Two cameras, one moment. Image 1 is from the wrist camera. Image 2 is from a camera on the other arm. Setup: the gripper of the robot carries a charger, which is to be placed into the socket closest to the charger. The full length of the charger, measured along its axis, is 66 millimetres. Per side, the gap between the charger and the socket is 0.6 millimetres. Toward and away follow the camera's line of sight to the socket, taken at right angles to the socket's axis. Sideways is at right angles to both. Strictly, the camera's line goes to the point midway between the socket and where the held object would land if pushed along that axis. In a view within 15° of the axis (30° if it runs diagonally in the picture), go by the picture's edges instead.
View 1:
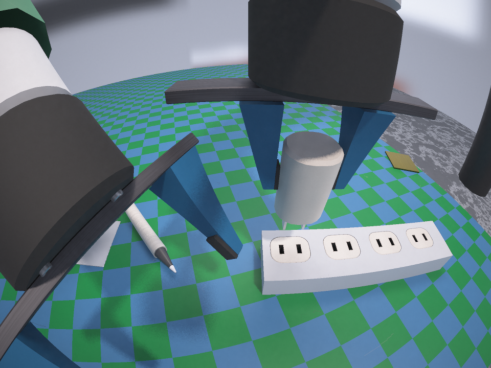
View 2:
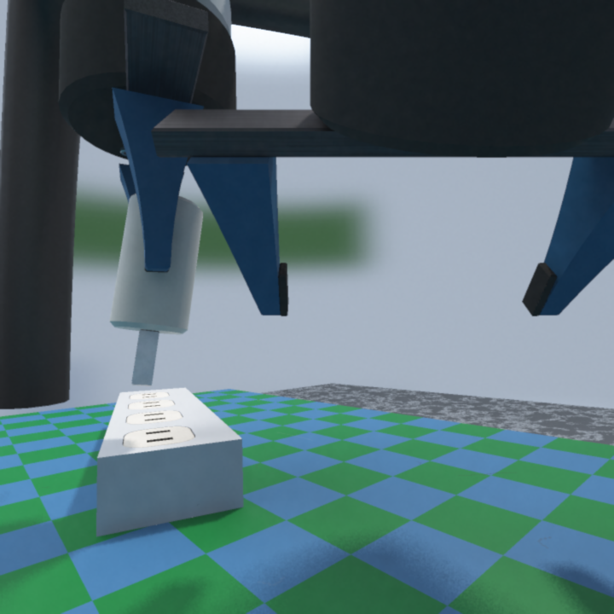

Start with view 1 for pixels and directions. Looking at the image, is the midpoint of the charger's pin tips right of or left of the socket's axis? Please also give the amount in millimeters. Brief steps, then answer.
Lower end at (292, 225), socket at (290, 249)
Gap along the axis ≈ 18.5 mm
Pushed straight in, it lands at (289, 242)
Its miss has a component of 2.7 px left
Scale that way ≈ 1.38 px/mm
Offset = 2.7 / 1.38 = 2.0 mm
Final answer: Left, 2.0 mm
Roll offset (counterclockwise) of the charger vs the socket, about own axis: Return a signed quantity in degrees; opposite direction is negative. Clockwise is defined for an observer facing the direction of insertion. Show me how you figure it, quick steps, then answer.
Across its lower end, its midline runs from (282, 226) to (303, 225)
Matched to the socket, that would run from (282, 225) to (303, 225)
So it's rolled about 0°
Final answer: 0
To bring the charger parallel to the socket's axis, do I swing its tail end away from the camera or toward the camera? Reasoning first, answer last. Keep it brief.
Lower end at (292, 225)
50 mm back along its center line: (308, 170)
If it were straight, that would be at (305, 162)
The difference has a component of 6.5 px toward the camera
At about 1.03 px/mm, that's 6.5 / 1.03 = 6.3 mm
Its tail end leans asin(6.3 / 50) = 7° that way, so its lower end points away from the camera
Final answer: Away
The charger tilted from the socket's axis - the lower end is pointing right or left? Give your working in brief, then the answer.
Lower end at (292, 225)
50 mm back along its center line: (308, 170)
If it were straight, that would be at (305, 162)
The difference has a component of 4.6 px right
At about 1.92 px/mm, that's 4.6 / 1.92 = 2.4 mm
Its tail end leans asin(2.4 / 50) = 3° that way, so its lower end points left
Final answer: Left
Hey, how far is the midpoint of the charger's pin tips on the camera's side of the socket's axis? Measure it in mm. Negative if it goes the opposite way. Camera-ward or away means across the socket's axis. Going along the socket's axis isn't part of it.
-5.6
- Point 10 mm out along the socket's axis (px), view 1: (292, 240)
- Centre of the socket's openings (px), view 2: (159, 435)
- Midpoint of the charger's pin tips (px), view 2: (141, 384)
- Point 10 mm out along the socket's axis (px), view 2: (159, 407)
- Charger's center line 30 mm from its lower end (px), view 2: (153, 300)
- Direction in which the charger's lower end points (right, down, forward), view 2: [-0.09, 0.99, -0.14]
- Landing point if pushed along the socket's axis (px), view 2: (141, 438)
